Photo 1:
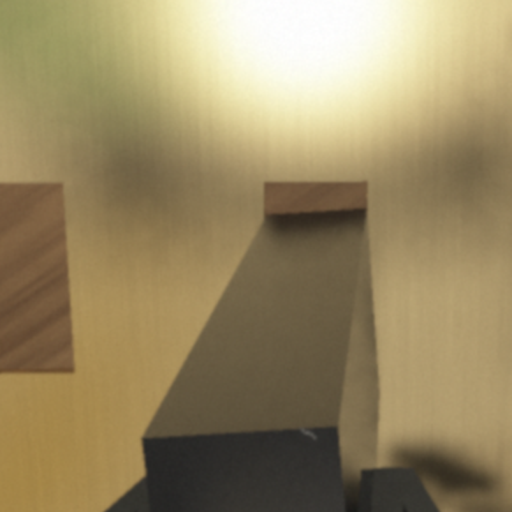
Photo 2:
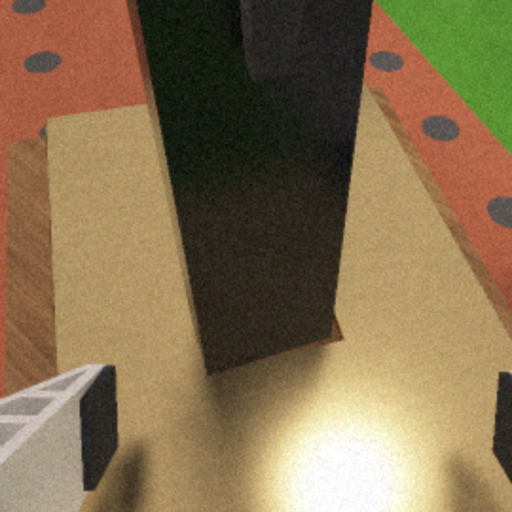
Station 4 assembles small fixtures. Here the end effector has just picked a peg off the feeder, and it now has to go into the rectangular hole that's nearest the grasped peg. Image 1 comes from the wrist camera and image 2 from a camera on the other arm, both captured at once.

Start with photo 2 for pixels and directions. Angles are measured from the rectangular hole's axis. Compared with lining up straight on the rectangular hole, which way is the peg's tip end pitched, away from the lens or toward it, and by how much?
Toward the lens, 2°
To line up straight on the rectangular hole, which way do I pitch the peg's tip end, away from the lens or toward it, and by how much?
Away from the lens, 2°
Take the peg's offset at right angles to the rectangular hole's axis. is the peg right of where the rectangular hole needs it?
no
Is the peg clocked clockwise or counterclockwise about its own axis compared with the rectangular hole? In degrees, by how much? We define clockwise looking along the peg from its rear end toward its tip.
Counterclockwise, 4°
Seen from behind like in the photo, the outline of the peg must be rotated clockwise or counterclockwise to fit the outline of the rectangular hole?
clockwise
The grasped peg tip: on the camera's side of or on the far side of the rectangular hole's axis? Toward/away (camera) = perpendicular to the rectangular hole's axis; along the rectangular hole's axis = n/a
Camera's side
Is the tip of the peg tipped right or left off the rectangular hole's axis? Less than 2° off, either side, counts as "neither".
neither
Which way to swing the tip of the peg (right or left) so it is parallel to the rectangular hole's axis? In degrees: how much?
Left, 1°
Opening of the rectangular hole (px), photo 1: (316,278)
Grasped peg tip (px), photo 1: (324,305)
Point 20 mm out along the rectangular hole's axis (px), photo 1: (314,305)
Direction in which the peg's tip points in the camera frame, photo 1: [0.00, -0.27, 0.96]
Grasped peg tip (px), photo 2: (260,328)
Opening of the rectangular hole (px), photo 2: (274,325)
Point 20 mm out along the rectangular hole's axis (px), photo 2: (276,281)
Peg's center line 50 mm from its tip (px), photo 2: (254,183)
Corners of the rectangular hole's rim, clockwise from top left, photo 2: (206,311), (324,285), (344,340), (219,370)
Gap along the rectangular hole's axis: 2.4 mm
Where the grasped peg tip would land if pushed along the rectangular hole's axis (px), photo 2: (260,333)
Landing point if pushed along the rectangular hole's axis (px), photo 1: (324,301)
